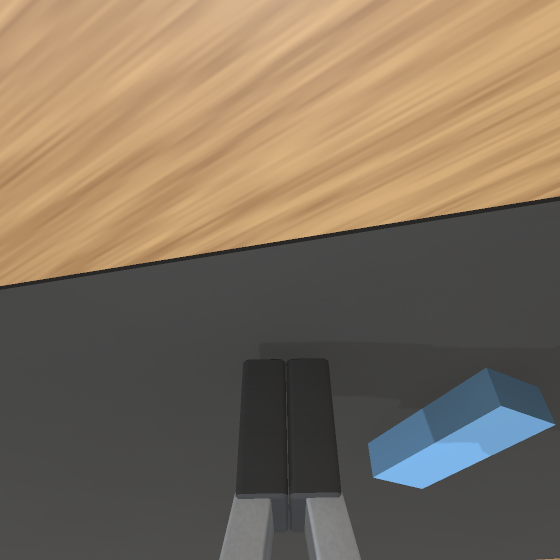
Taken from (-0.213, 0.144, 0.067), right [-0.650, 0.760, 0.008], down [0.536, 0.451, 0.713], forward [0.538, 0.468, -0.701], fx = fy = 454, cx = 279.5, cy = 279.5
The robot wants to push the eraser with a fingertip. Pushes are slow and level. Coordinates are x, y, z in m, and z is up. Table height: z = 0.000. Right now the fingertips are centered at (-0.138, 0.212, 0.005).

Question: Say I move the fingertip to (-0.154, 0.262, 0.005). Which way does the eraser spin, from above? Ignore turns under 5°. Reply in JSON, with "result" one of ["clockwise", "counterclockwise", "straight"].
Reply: {"result": "clockwise"}

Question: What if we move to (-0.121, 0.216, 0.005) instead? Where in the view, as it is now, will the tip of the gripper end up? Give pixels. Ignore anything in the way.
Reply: (259, 414)

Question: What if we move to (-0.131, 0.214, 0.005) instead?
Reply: (276, 397)
